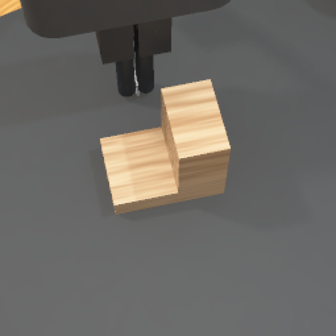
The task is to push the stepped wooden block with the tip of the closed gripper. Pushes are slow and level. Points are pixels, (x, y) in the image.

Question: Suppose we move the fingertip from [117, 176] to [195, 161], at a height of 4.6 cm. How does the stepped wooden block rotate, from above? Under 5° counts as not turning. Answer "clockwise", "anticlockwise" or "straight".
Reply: anticlockwise
